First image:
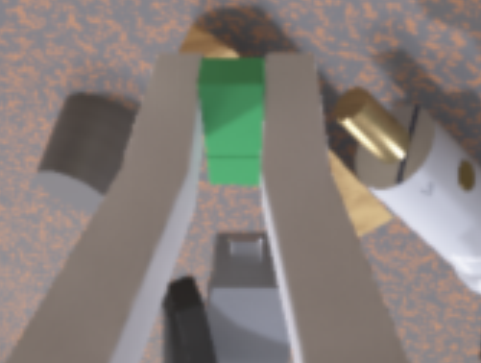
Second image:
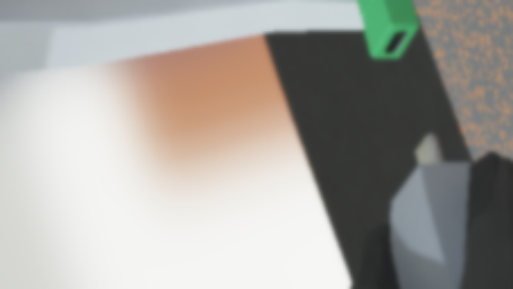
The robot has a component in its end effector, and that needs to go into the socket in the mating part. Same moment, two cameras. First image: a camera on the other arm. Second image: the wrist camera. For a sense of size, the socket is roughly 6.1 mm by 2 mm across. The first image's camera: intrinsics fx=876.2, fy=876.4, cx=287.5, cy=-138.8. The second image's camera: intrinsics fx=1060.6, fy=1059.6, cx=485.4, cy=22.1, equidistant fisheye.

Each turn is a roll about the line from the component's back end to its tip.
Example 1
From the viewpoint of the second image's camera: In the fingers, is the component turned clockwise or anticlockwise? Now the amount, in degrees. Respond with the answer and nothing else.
Anticlockwise, 22.8 deg
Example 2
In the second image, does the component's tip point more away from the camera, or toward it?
Away
